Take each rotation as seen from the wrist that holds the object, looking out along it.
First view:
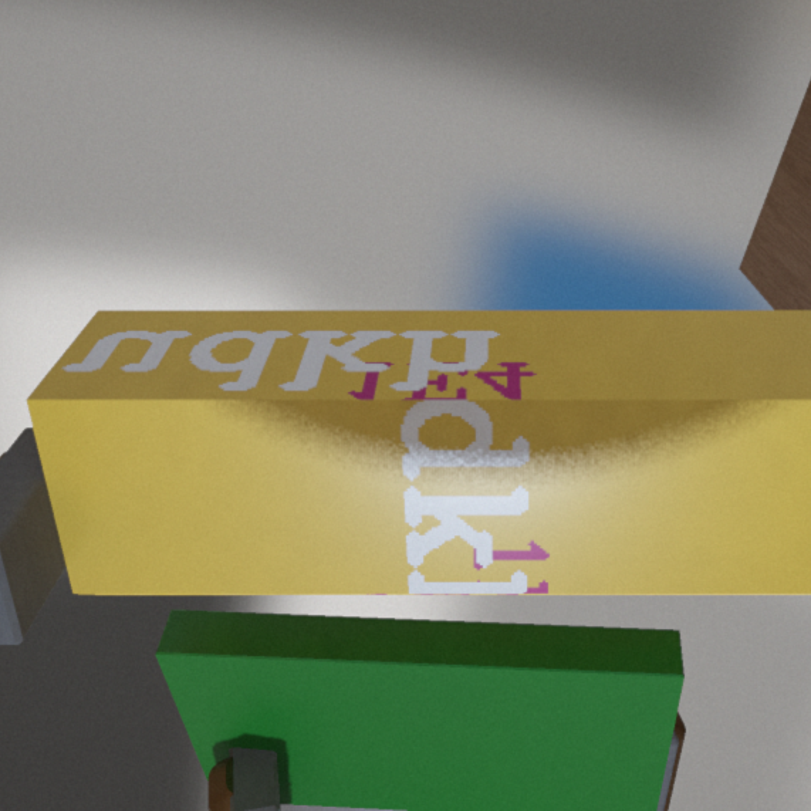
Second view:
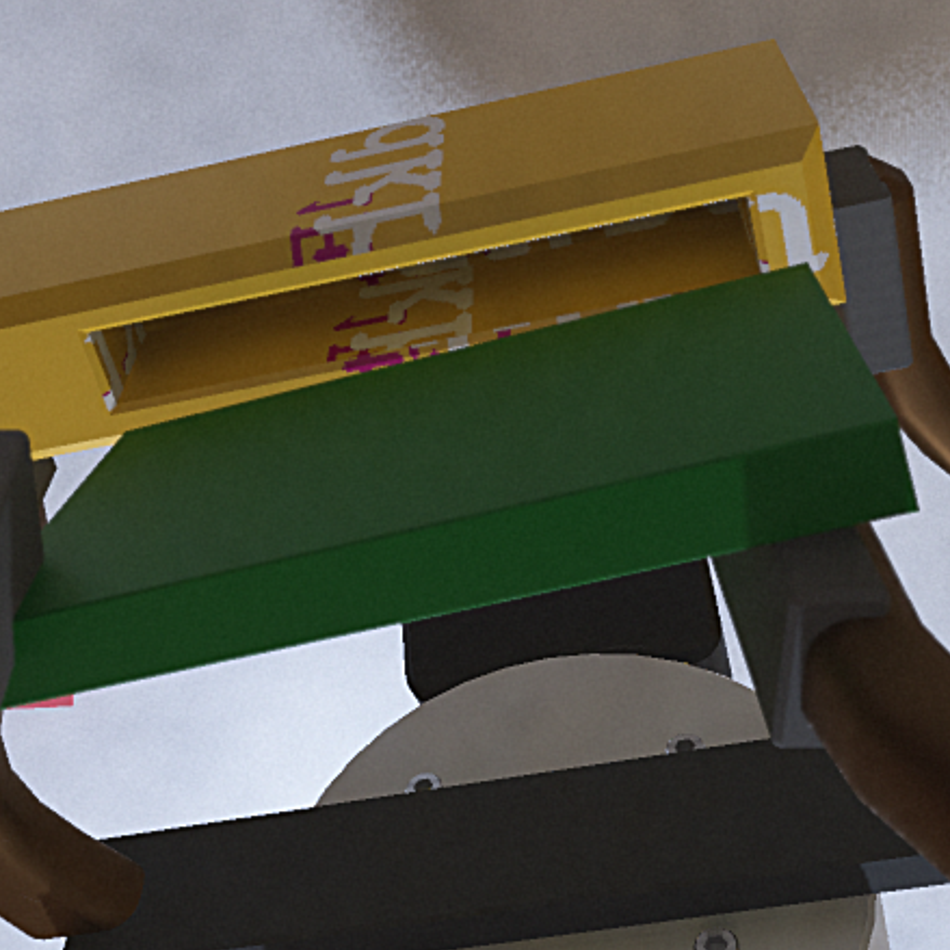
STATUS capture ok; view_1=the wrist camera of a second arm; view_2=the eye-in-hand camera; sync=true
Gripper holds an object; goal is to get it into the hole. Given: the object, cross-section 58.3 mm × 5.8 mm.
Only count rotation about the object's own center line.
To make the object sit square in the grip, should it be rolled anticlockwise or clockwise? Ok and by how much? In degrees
16 degrees clockwise
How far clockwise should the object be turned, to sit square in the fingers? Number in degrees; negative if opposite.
+16
